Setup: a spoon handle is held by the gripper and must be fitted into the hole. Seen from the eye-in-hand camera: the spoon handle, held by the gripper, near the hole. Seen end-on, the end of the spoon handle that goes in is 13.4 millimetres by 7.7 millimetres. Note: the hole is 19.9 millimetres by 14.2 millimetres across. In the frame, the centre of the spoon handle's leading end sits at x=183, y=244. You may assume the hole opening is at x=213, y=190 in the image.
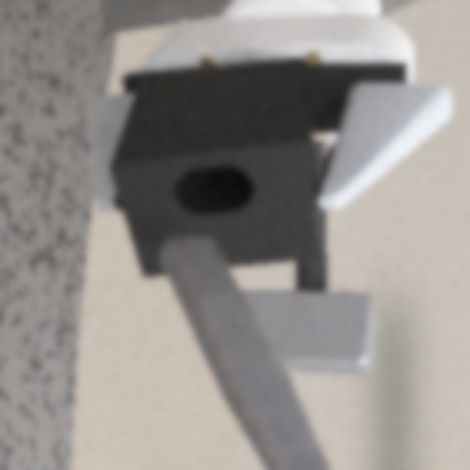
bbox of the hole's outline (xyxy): [174, 165, 254, 215]
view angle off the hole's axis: 33°
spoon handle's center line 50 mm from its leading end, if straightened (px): x=159, y=405
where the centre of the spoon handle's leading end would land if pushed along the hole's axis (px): x=192, y=193

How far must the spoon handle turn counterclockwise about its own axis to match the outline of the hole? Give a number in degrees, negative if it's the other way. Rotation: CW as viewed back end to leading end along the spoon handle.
18

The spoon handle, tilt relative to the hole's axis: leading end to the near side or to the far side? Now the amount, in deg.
far side, 7°

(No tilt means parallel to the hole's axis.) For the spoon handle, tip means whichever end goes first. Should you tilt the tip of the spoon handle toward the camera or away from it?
toward

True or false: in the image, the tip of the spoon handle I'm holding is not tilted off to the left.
False

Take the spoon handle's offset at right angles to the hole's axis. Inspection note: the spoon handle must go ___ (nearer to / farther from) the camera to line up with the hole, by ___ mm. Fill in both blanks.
Nearer to, 2 mm
